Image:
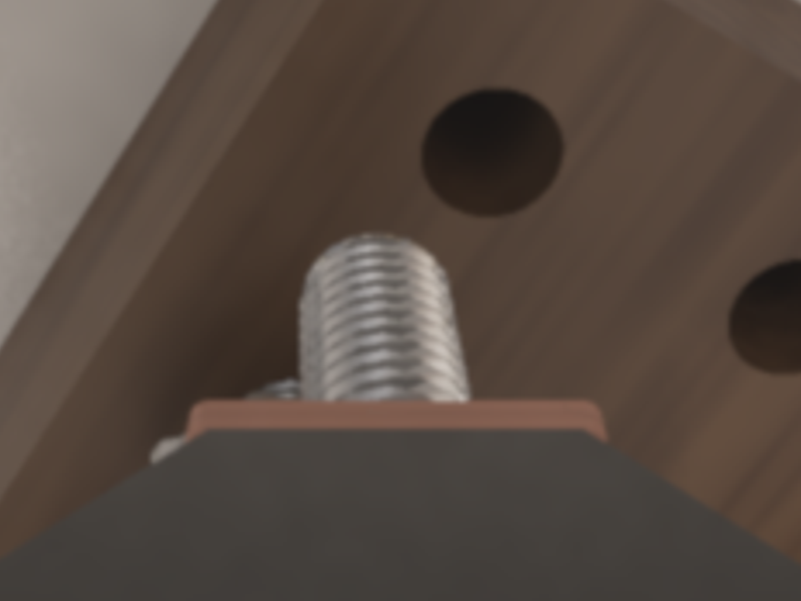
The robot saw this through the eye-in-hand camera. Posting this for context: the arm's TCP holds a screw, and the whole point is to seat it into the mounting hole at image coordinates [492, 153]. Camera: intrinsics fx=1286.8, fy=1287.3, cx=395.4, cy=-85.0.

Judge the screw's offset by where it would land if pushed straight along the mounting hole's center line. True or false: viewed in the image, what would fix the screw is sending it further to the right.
True

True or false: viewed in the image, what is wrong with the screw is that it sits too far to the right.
False

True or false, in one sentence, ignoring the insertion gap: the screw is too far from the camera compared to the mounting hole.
True, it is too far from the camera.

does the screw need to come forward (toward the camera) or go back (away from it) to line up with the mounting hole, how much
forward, 3.2 mm
